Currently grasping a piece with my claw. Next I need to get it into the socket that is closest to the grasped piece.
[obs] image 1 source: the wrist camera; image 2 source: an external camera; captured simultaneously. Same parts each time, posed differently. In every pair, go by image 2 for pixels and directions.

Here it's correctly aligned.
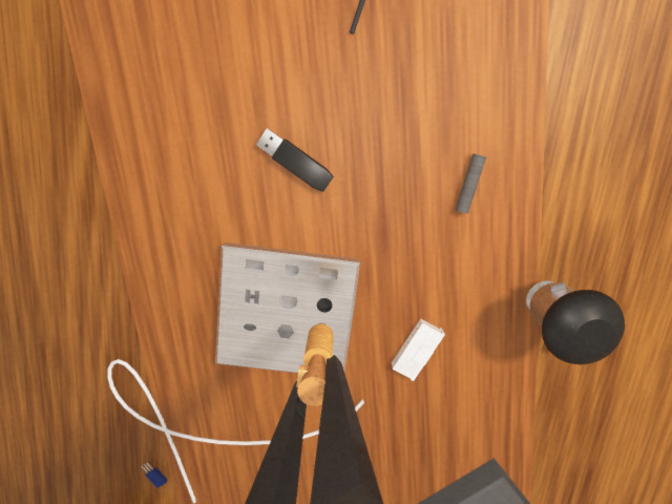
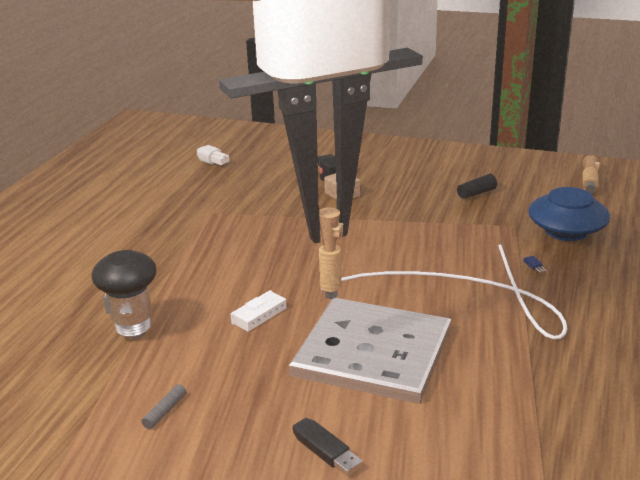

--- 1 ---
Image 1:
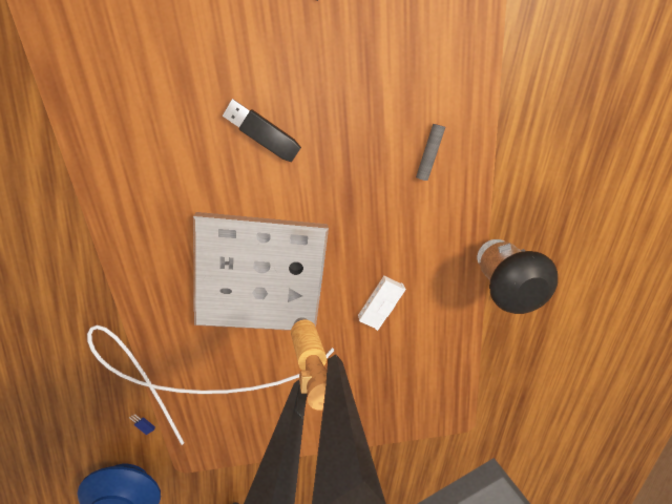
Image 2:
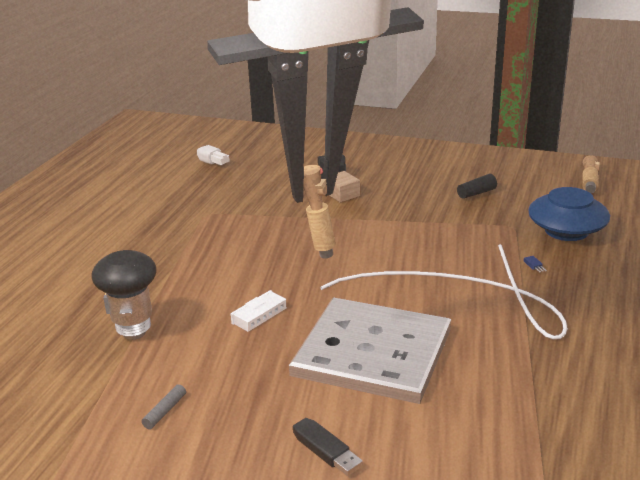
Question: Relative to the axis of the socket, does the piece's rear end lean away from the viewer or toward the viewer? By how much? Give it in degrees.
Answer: 0°

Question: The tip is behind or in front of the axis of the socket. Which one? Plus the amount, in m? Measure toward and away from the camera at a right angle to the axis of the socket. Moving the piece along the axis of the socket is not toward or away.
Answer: behind, 0.003 m

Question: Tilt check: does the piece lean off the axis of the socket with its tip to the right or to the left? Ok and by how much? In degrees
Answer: right, 9°

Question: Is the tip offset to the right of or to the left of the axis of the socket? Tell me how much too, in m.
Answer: left, 0.002 m

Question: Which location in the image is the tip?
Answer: (326, 255)

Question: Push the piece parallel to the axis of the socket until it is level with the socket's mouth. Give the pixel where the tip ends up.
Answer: (329, 338)

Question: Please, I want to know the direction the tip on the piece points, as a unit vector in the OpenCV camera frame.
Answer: [0.18, 0.85, 0.49]
